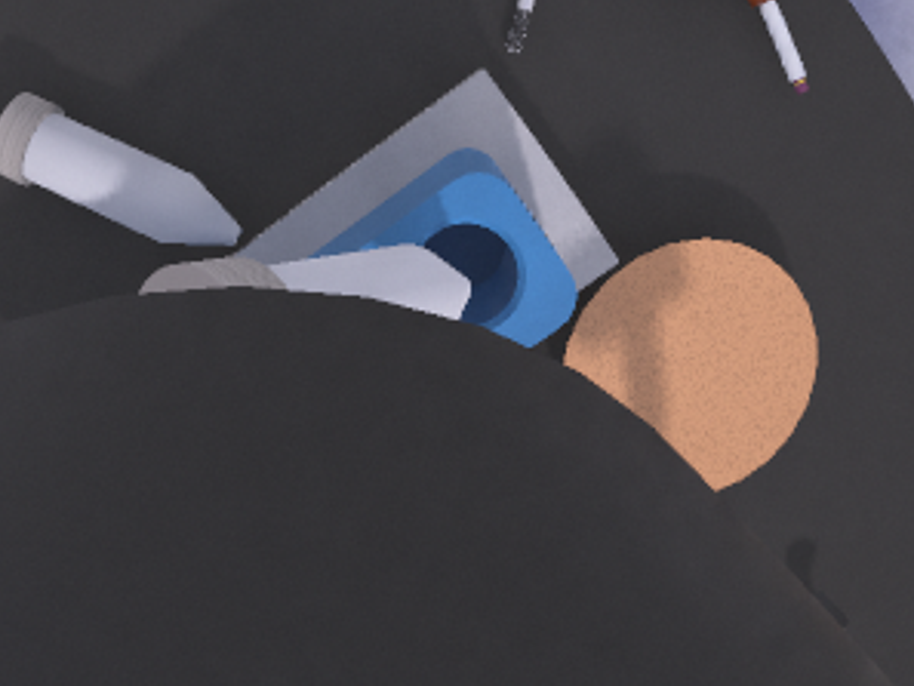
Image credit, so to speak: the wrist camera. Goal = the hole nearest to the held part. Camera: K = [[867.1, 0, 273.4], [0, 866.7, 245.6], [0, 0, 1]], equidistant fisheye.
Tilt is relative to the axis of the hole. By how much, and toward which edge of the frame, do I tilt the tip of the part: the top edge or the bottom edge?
4.1° toward the top edge

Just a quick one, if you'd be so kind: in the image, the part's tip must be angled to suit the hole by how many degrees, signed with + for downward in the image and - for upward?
-4.1°

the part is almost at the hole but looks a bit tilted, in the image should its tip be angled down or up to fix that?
its tip should be angled up.

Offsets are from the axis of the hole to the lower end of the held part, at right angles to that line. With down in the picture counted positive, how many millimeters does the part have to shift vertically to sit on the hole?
-2 mm

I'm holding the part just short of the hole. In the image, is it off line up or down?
down

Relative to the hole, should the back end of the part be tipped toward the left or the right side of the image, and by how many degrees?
Toward the right side, 31.5 degrees

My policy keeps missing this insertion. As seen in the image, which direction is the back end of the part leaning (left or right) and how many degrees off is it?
Left, 31.5 degrees

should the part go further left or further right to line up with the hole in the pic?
further right
